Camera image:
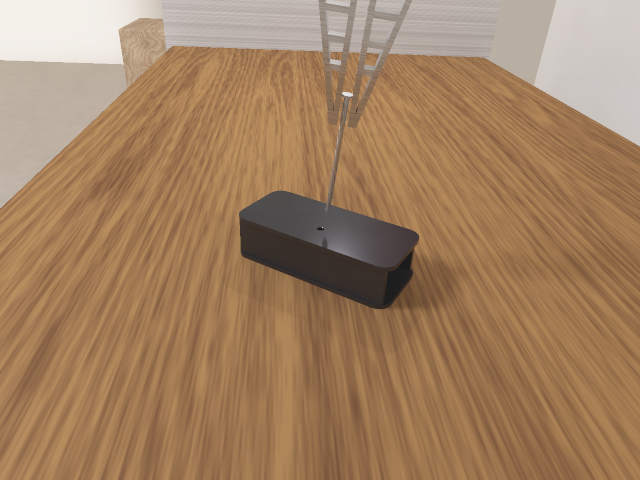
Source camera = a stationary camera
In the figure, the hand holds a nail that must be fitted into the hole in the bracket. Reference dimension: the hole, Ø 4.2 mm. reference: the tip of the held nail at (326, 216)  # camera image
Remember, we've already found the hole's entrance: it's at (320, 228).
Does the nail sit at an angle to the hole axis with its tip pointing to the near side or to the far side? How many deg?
Far side, 4°
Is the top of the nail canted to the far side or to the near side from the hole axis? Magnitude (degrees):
Near side, 4°
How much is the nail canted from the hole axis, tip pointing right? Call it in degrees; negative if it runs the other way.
-5
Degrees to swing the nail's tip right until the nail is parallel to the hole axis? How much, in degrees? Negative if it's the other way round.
+5
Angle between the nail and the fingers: 0°
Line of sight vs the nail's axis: 58°
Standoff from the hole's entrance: 8.4 mm
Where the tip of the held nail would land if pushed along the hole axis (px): (325, 229)
